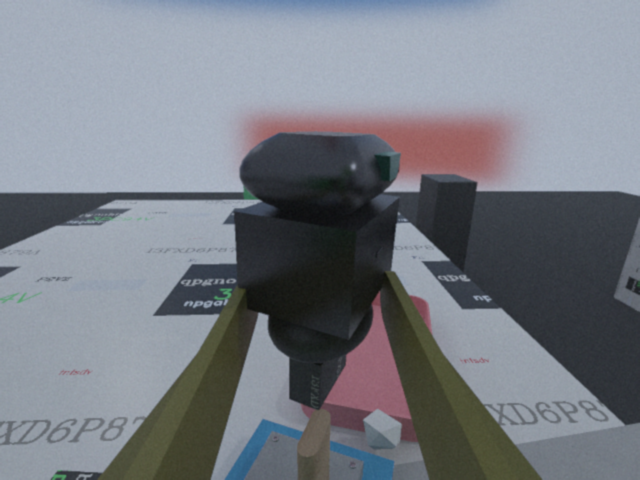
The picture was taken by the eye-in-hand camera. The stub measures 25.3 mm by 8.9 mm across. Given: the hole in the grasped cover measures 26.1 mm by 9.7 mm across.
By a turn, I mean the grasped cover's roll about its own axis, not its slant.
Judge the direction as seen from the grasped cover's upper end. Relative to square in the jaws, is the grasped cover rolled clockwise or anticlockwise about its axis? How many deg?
Clockwise, 25°
